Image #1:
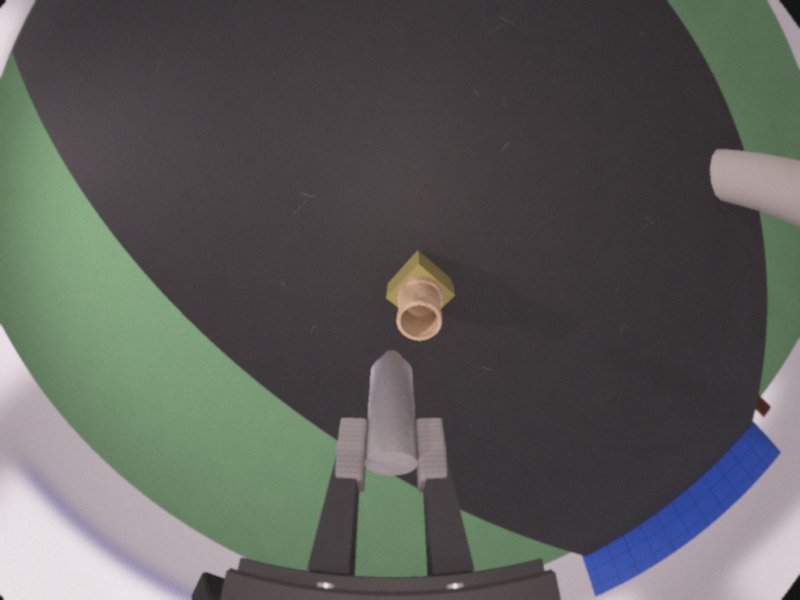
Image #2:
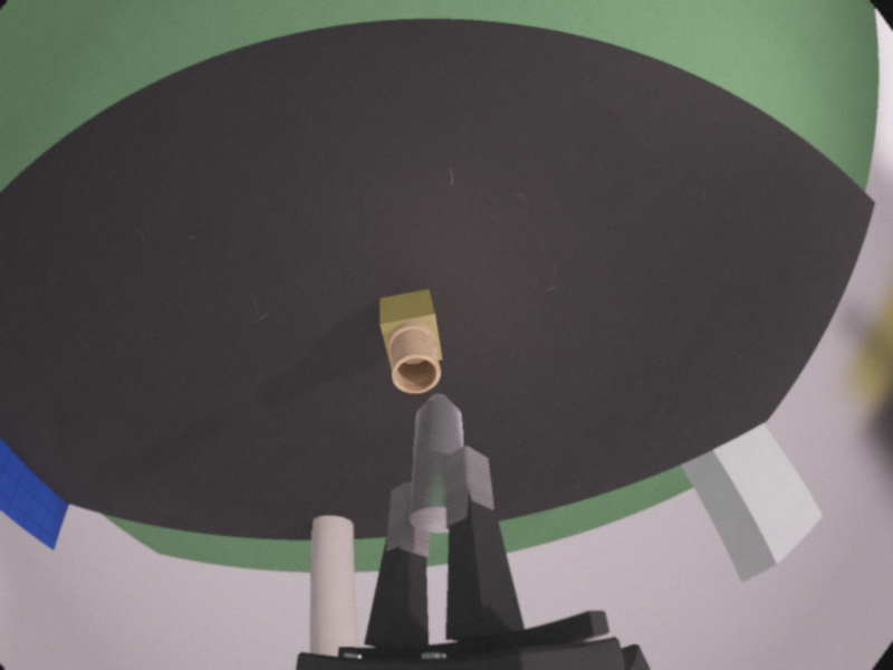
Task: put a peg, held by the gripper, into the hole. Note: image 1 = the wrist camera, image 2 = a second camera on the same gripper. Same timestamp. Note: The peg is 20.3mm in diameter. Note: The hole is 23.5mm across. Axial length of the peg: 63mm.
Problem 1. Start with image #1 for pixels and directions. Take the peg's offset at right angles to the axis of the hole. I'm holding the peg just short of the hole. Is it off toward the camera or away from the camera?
It's off away from the camera.
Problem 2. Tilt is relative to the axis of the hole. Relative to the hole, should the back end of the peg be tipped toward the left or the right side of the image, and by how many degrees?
Toward the left side, 6 degrees
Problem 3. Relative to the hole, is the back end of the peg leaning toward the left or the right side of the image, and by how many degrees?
Toward the right side, 6 degrees
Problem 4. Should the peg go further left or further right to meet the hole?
right
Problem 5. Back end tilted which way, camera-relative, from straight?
Away from the camera.
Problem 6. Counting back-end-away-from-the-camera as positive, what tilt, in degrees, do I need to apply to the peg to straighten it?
-4 degrees
